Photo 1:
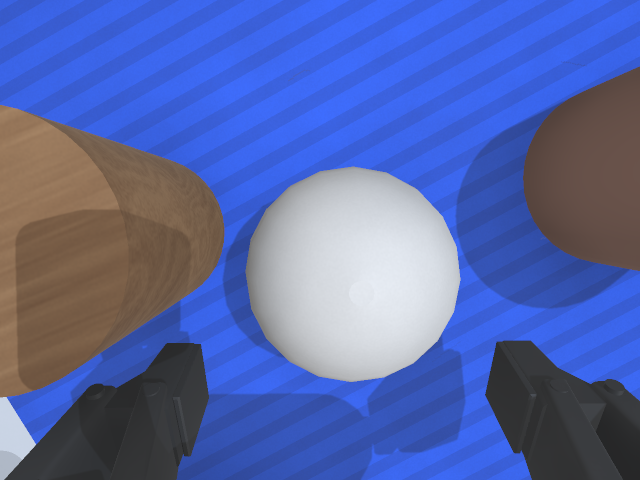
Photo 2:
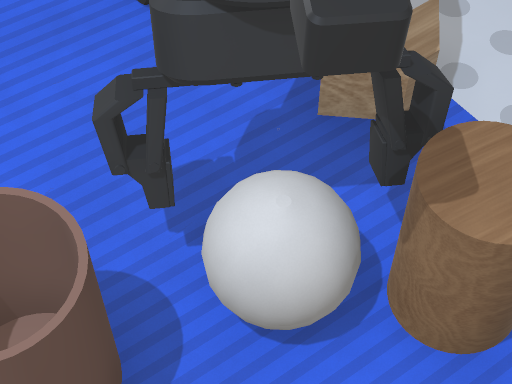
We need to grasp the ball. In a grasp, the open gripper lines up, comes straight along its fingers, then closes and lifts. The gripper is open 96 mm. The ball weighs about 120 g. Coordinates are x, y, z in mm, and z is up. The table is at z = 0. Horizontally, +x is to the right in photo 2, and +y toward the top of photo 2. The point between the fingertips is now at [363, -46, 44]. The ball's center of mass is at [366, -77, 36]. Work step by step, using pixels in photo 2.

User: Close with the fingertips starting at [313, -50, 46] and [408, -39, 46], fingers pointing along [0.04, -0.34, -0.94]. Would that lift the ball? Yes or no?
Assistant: Open fingertips: [169, 190] and [369, 171]
Their height above the table: 46 mm
Way in: clear.
The fingers overlap it by 12 mm from their tips.
They meet a corner or a slope.
That's too steep for friction to hold.
Answer: No
